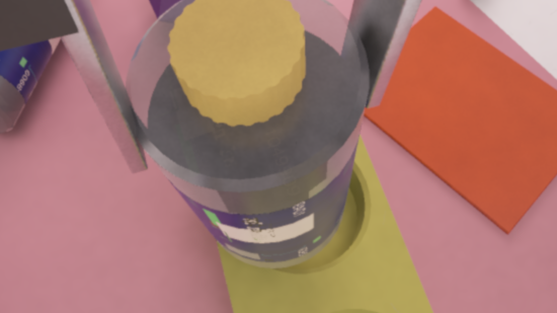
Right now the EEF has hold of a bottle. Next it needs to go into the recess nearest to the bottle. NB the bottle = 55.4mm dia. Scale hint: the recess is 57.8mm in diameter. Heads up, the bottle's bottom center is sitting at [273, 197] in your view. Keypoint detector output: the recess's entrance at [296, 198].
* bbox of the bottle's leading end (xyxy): [210, 138, 339, 263]
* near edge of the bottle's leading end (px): [260, 262]
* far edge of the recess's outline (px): [308, 138]
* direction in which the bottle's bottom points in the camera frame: [0.12, 0.42, 0.90]
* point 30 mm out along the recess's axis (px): [303, 171]
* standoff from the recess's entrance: 11.0 mm
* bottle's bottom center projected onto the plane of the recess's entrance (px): [272, 206]
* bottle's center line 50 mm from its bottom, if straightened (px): [280, 143]
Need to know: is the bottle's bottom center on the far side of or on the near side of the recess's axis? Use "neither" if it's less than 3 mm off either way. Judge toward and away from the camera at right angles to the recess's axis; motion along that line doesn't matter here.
near side
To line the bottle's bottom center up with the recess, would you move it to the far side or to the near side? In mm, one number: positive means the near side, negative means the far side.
-5.5
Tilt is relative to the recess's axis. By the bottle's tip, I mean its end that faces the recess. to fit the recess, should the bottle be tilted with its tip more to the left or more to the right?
left
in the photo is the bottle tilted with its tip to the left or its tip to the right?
right
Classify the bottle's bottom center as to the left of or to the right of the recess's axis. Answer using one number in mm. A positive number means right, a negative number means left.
-9.3
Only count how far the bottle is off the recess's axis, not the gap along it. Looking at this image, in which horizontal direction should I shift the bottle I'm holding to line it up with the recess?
To the right.
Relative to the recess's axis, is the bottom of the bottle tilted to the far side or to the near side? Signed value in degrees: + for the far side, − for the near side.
3
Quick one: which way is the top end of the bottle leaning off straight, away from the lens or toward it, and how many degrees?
Toward the lens, 3°
